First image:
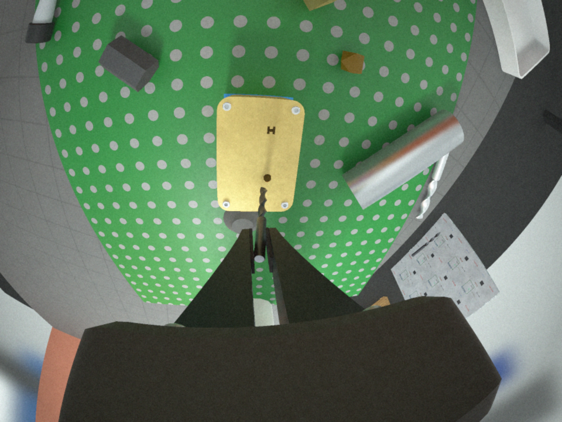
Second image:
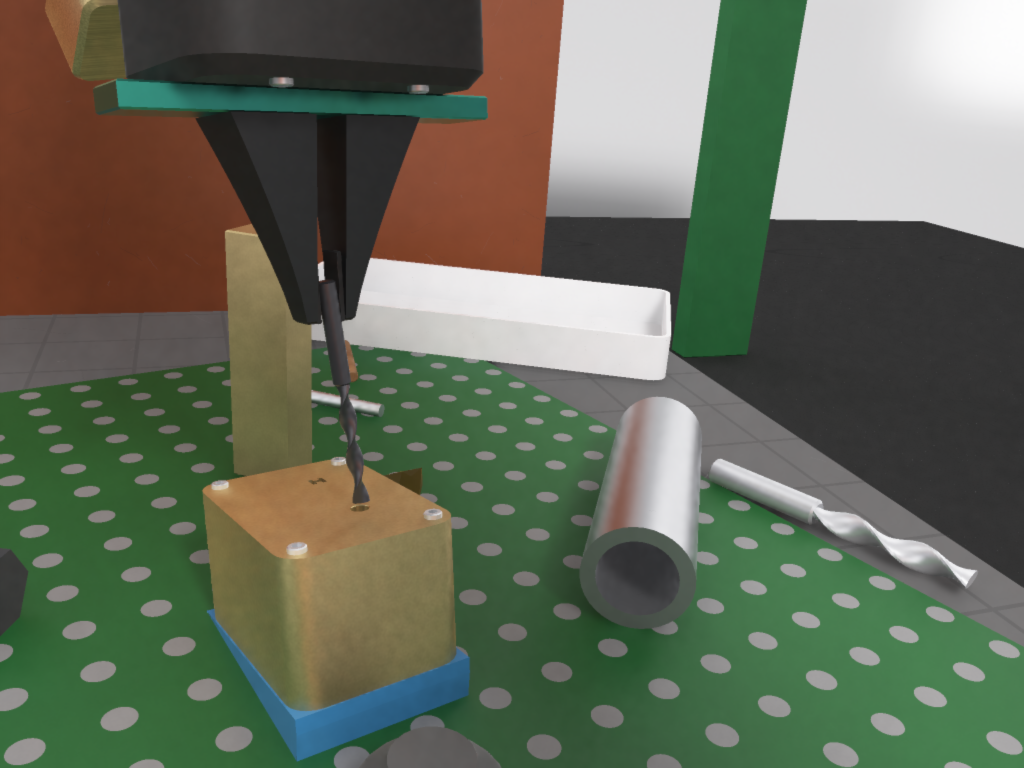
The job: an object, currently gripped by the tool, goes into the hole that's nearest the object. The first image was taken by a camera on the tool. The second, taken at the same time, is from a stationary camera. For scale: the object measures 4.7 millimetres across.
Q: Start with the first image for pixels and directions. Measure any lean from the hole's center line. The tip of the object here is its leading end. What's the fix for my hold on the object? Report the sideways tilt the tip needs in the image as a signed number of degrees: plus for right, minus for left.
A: -6°
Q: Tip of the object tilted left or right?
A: Right
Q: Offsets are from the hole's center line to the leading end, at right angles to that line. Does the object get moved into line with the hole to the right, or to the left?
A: right
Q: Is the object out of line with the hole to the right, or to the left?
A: left
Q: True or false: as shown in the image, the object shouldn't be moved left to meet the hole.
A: True
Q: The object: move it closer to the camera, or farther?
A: Closer
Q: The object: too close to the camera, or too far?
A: Too far
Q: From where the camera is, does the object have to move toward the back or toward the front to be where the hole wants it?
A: front
